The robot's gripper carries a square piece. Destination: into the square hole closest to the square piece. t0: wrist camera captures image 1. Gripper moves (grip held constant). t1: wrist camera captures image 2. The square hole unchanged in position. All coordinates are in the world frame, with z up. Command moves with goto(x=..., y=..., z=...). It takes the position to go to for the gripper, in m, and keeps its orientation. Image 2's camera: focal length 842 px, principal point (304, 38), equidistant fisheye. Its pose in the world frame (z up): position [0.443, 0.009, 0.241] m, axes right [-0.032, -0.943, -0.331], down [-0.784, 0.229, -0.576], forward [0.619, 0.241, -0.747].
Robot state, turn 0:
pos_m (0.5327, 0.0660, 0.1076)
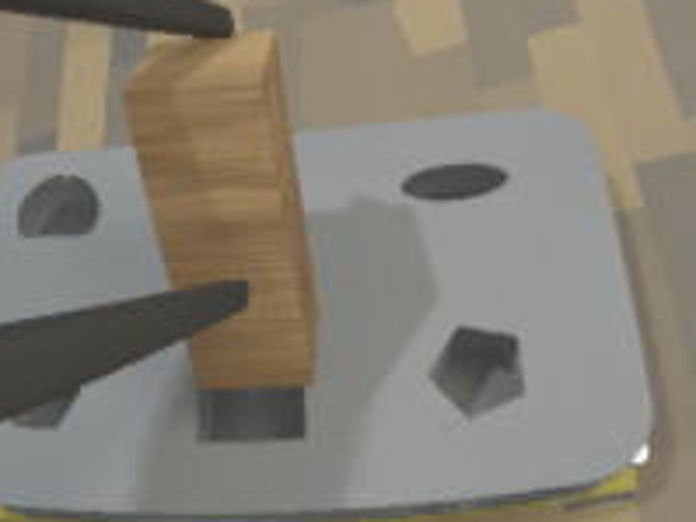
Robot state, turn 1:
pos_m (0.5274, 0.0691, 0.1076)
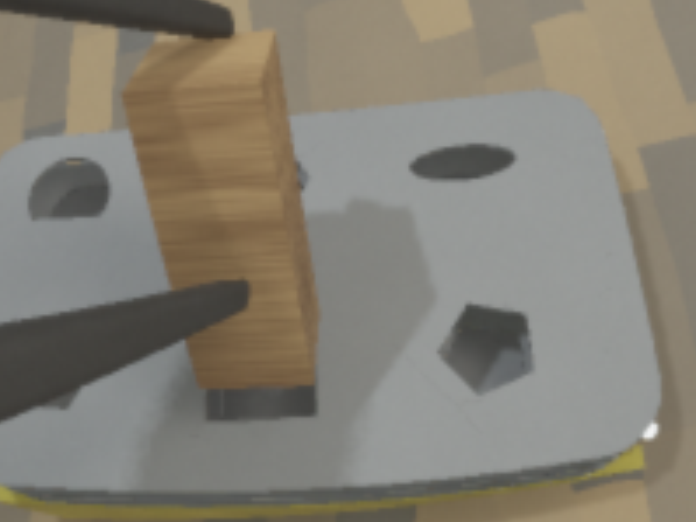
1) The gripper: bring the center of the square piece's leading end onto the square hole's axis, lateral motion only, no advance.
goto(x=0.5273, y=0.0718, z=0.1082)
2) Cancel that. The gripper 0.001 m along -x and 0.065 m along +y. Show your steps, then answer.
Now at (0.5274, 0.0691, 0.1076)
Move by (-0.0010, 0.0650, 0.0000)
x: 0.5274 - 0.0010 = 0.5264
y: 0.0691 + 0.0650 = 0.1341
z: 0.1076 + 0.0000 = 0.1076
Answer: goto(x=0.5264, y=0.1341, z=0.1076)
